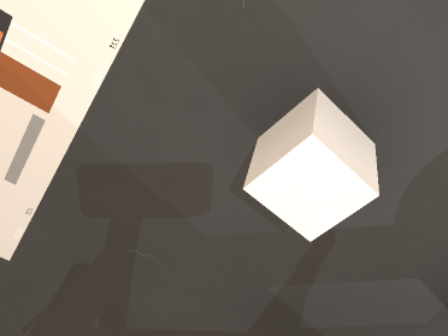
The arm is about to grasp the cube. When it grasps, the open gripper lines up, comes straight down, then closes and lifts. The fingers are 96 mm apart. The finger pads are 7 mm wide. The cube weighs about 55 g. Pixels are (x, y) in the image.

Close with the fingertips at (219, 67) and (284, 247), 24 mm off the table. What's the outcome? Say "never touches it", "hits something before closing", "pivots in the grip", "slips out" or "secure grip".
slips out
